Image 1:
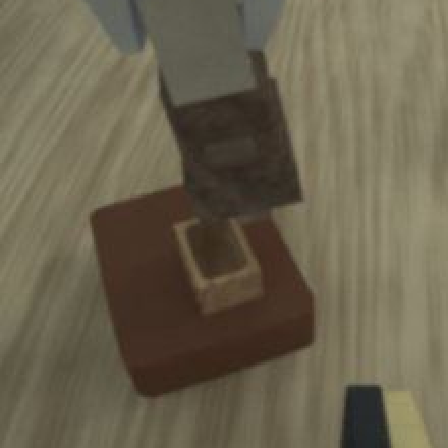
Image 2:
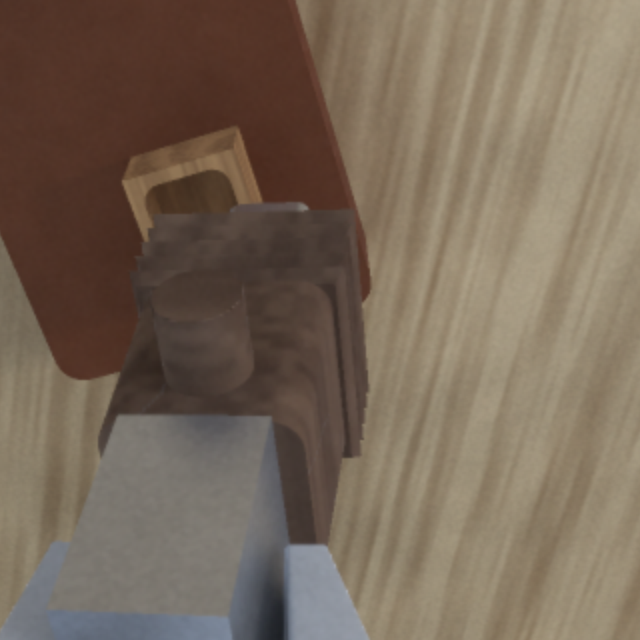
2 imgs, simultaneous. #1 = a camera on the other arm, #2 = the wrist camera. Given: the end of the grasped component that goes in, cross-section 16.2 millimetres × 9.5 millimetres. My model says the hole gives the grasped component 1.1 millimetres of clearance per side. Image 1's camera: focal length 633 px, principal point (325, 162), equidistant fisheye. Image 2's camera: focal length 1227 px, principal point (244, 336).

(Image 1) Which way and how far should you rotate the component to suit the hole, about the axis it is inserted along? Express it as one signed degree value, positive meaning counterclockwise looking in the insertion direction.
+11.7°
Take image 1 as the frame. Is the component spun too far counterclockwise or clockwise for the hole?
Clockwise
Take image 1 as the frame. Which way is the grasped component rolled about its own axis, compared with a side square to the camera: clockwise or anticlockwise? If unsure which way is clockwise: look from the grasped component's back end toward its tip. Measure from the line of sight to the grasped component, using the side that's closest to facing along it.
clockwise
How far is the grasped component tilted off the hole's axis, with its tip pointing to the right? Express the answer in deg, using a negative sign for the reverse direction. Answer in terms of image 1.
7.6
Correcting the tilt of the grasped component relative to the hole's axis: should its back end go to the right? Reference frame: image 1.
yes
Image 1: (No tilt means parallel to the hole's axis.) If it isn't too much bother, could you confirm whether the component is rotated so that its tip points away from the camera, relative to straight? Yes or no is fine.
Yes
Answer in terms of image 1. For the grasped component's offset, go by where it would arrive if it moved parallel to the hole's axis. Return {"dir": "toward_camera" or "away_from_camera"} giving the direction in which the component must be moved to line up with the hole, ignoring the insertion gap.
{"dir": "toward_camera"}
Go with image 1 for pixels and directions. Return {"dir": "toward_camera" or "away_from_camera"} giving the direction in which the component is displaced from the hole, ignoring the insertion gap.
{"dir": "away_from_camera"}
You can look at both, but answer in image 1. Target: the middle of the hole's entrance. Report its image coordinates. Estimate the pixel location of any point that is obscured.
(215, 246)
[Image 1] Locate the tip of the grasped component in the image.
(251, 193)
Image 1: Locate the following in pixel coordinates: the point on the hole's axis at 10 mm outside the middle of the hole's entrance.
(210, 218)
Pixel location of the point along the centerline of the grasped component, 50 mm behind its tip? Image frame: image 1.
(201, 24)
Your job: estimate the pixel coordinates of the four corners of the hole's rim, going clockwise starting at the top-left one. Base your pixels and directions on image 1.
(182, 227), (227, 214), (250, 267), (202, 281)
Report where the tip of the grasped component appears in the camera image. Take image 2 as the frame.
(276, 258)
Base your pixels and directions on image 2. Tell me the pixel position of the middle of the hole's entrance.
(204, 240)
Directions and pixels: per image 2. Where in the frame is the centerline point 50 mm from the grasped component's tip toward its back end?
(201, 561)
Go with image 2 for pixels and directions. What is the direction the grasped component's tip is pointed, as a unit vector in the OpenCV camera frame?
[0.16, -0.59, 0.79]
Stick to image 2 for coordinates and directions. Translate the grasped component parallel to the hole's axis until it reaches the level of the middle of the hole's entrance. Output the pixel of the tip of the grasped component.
(278, 217)
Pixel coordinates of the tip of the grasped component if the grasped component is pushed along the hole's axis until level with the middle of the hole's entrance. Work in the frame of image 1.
(255, 233)
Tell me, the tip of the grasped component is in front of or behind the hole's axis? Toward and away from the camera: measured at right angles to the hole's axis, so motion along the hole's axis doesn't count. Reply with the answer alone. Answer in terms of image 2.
in front
